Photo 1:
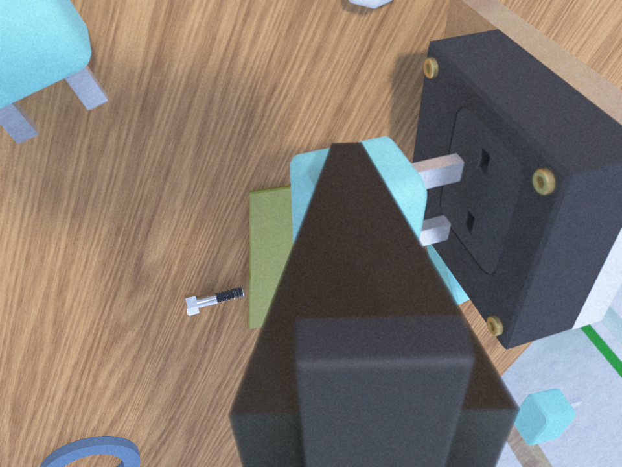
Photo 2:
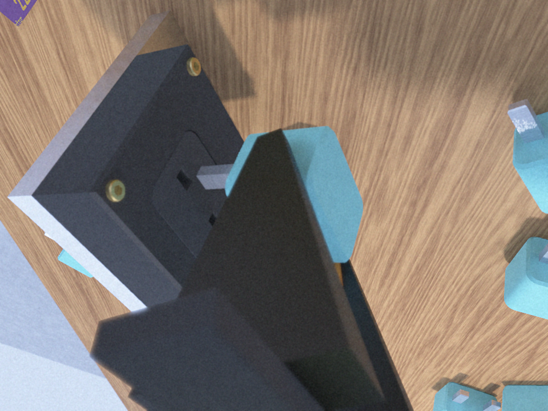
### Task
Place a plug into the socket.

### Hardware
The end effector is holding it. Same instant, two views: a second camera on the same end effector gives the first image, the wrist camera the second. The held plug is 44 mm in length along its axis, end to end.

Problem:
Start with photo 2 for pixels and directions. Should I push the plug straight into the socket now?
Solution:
Yes. It's lined up and straight, so push it straight in.
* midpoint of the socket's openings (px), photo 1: (475, 193)
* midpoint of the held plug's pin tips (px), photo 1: (453, 198)
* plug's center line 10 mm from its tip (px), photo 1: (420, 206)
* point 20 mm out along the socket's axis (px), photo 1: (411, 208)
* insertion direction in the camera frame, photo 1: [0.95, -0.23, 0.23]
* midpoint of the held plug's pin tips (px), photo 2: (217, 200)
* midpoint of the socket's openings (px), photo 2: (200, 201)
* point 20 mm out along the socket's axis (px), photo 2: (250, 199)
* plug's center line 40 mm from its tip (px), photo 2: (329, 196)
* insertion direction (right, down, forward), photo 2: [-0.88, 0.02, 0.48]
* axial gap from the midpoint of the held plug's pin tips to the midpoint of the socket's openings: 7.1 mm
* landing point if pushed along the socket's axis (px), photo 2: (200, 201)
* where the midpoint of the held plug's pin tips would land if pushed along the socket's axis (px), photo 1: (475, 192)
